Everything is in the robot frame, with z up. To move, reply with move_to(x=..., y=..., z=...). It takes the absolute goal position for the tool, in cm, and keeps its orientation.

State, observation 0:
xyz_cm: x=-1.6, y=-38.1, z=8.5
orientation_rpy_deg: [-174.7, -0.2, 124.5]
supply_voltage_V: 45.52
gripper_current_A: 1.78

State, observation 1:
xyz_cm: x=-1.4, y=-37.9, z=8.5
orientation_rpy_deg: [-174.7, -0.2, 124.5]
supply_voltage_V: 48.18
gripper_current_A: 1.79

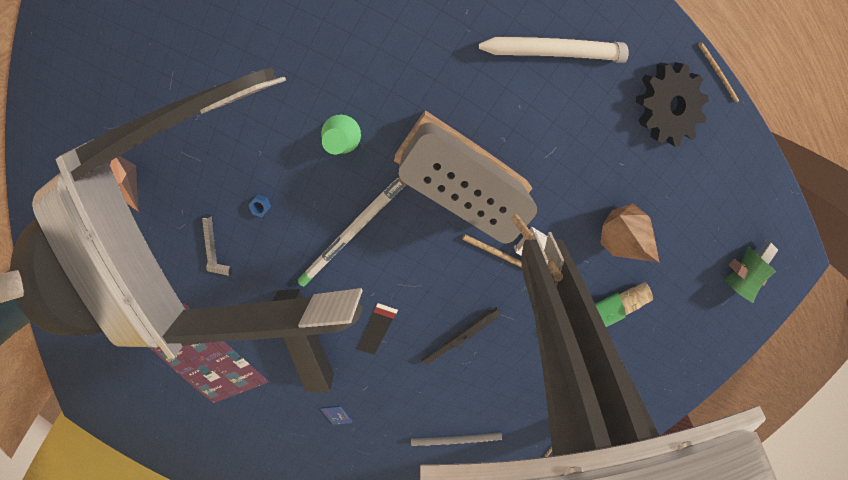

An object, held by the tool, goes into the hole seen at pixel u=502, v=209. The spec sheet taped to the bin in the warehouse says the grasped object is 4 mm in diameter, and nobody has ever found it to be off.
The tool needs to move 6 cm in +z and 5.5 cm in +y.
move_to(x=-1.4, y=-32.4, z=14.5)
